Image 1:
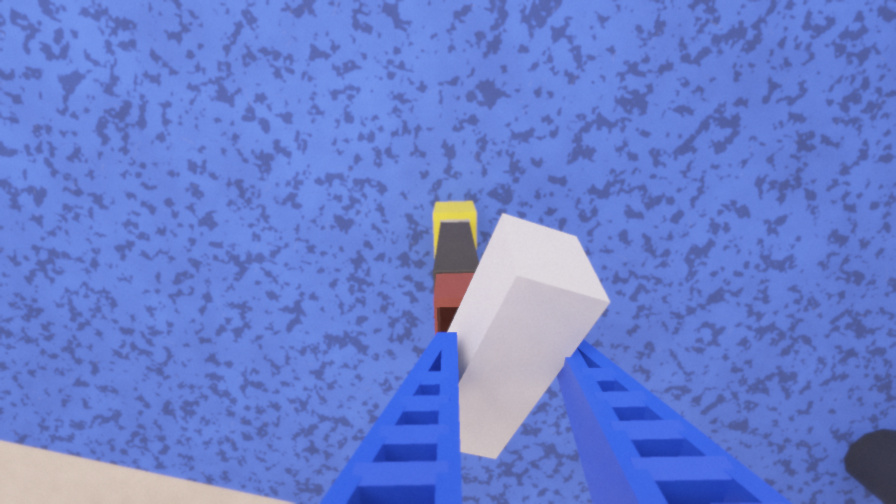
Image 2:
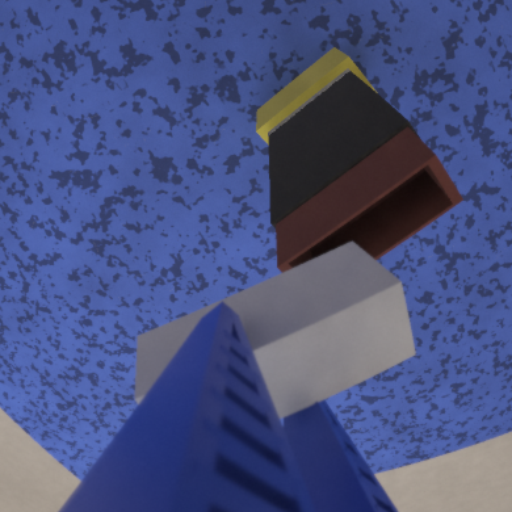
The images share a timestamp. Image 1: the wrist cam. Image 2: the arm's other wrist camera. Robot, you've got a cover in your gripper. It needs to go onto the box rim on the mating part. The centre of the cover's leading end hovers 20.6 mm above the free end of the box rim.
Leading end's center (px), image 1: (494, 310)
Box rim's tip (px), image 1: (459, 369)
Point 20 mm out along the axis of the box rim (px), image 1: (460, 407)
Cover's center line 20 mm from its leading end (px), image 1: (502, 369)
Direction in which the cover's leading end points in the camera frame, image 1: [0.01, -0.55, 0.84]
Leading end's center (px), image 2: (259, 320)
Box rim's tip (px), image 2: (371, 234)
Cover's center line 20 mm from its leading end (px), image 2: (279, 368)
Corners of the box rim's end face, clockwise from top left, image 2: (277, 267), (435, 154), (463, 199), (310, 302)
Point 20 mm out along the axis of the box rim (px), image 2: (387, 277)
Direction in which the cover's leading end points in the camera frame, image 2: [-0.10, -0.36, 0.93]
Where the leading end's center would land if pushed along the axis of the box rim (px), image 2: (260, 272)
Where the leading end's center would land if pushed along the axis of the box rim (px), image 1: (487, 283)
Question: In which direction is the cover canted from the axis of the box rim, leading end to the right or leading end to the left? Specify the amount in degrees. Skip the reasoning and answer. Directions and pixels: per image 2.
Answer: Left, 16 deg
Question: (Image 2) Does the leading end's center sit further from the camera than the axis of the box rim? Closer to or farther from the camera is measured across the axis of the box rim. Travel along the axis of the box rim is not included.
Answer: Yes
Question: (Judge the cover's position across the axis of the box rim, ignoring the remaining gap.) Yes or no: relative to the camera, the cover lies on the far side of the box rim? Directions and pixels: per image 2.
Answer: Yes
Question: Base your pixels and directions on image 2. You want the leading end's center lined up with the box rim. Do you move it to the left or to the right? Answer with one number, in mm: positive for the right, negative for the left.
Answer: 31.3
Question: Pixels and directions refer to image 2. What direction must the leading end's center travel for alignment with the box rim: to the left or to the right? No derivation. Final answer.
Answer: Right
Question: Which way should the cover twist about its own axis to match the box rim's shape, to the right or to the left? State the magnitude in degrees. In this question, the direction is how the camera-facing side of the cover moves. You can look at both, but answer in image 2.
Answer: Left, 21 deg
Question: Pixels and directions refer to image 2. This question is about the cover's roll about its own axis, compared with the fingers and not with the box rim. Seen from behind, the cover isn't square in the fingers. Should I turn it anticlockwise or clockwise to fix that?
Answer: anticlockwise
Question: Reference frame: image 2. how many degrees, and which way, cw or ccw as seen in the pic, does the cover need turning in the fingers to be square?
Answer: 20° ccw
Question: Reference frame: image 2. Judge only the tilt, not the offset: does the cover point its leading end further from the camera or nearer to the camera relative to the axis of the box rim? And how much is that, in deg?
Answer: Further, 8 deg
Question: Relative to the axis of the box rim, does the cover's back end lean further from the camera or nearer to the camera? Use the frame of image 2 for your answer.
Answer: Nearer
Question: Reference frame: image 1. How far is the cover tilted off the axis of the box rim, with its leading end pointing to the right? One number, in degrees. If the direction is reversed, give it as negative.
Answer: 2
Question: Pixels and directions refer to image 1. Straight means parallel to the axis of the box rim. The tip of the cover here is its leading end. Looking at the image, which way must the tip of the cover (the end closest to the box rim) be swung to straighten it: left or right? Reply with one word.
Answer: left
